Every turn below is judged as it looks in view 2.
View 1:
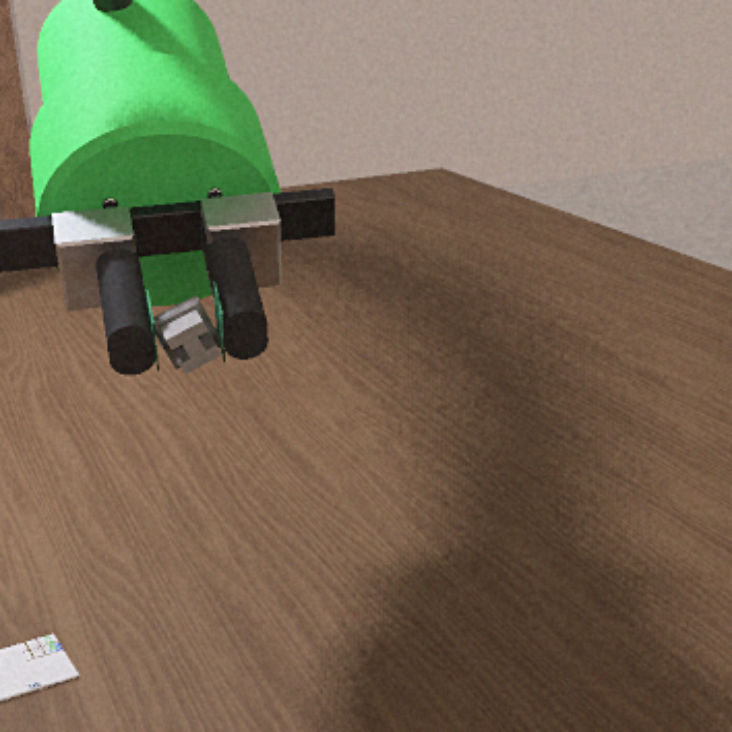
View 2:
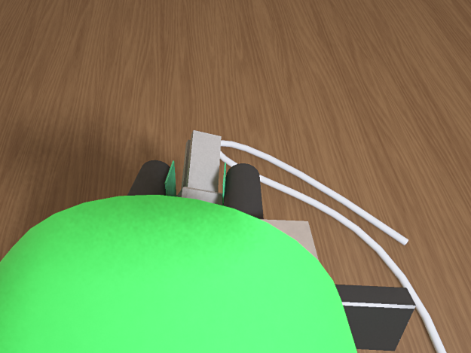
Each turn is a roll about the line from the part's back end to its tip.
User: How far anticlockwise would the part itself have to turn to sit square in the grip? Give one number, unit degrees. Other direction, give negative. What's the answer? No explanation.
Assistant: +21
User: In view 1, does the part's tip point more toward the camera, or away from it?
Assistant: Toward
